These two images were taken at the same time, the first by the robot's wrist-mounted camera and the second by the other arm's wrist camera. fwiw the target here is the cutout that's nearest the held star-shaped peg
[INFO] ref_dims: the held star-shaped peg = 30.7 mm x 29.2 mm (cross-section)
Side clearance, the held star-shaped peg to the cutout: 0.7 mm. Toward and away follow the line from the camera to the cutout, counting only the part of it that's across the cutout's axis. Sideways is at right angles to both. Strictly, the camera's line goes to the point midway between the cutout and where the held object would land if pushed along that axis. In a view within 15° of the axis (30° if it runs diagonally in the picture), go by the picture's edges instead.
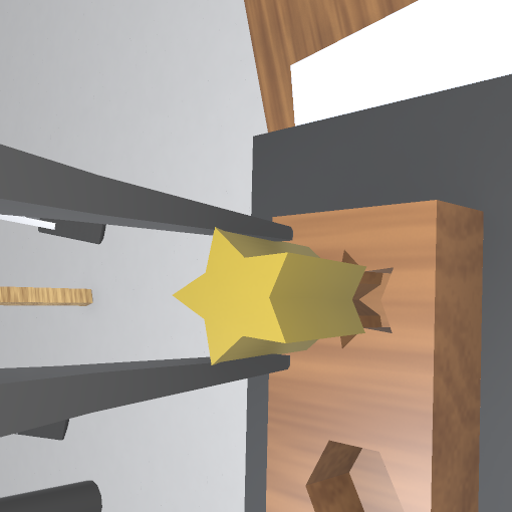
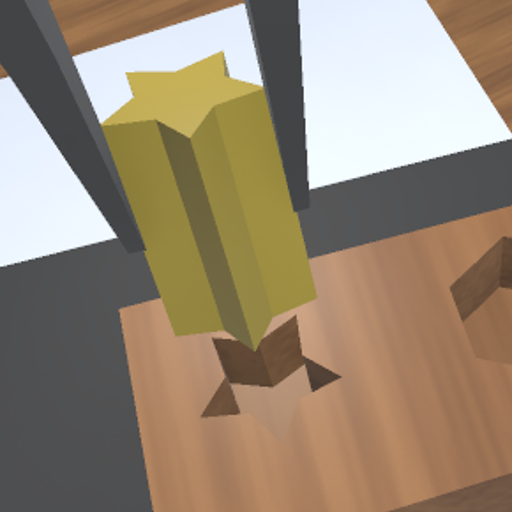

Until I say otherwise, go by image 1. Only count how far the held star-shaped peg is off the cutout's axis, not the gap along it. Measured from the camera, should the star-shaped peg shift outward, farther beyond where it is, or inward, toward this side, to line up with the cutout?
Outward
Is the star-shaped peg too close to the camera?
Yes.
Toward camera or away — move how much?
6 mm away from the camera.
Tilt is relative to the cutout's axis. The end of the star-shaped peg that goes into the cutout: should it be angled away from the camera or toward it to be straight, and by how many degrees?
Toward the camera, 18°
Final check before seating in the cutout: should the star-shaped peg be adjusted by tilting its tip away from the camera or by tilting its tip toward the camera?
It should be adjusted by tilting its tip 18° toward the camera.
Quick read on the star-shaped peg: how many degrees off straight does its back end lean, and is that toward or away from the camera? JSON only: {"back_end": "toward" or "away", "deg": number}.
{"back_end": "toward", "deg": 18}
